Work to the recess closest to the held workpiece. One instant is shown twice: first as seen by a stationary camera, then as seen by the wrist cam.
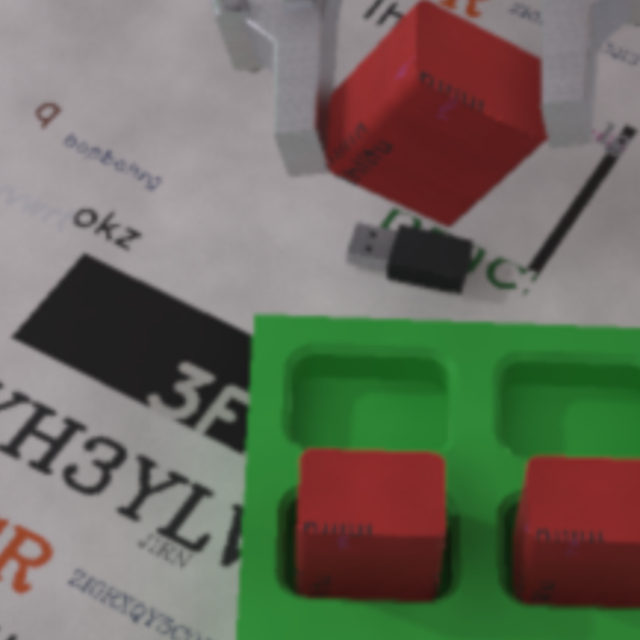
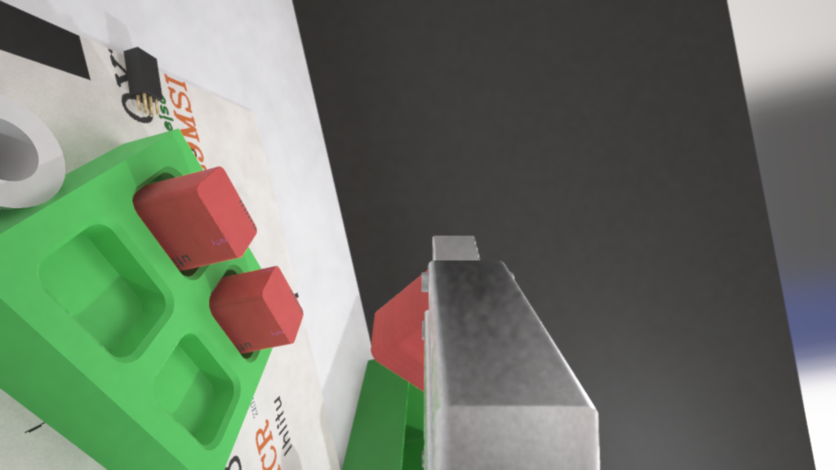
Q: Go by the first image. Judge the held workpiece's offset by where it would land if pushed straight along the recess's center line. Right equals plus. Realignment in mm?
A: -1.2 mm
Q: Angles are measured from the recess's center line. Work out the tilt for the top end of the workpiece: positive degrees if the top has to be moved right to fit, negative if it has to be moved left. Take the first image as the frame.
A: -31°
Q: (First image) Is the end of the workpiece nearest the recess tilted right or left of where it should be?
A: left
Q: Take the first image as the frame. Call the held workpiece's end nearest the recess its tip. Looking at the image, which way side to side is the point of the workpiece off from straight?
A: Left
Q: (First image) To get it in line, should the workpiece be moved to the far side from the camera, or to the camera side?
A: To the camera side, 2.8 mm.
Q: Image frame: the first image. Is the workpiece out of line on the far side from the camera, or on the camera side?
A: On the far side from the camera, 2.8 mm.
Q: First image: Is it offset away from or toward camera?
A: Away
